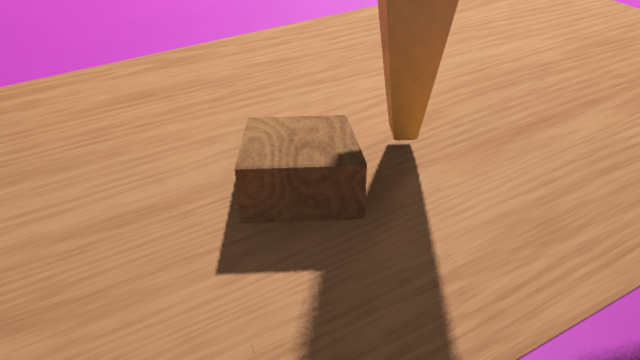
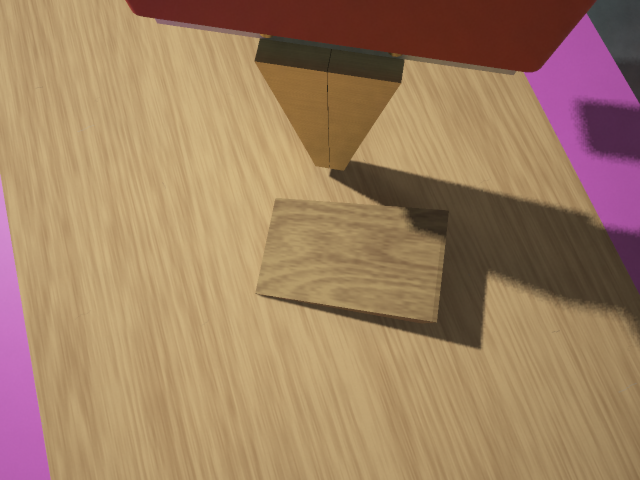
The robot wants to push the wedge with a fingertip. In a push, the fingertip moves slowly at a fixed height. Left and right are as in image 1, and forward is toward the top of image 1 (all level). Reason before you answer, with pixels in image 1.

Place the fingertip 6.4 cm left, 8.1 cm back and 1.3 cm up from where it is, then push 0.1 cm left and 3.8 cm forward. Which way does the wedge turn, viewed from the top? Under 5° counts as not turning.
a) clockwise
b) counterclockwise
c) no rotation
Center of mass: (299, 161)
Path: (244, 219) to (252, 160)
Looking along the push, its line passes 1.8 cm left of the center of mass.
Pushing on the left turns it clockwise.
Answer: a
